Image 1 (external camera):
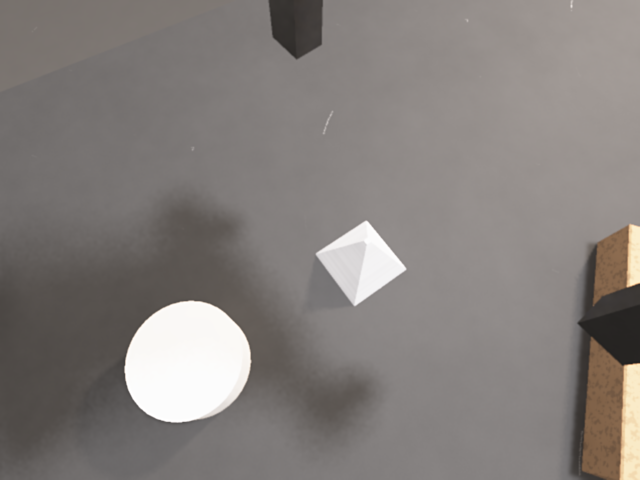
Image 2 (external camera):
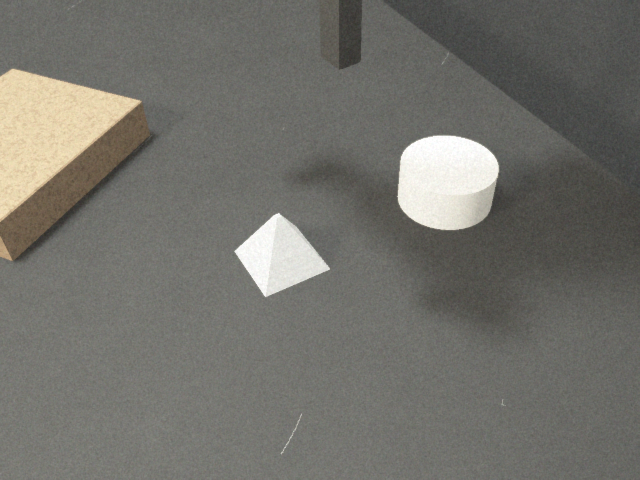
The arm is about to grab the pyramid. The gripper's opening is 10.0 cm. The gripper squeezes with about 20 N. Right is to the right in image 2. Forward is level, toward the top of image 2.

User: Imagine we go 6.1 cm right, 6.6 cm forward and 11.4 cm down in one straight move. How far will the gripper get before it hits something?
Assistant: About 13.6 cm
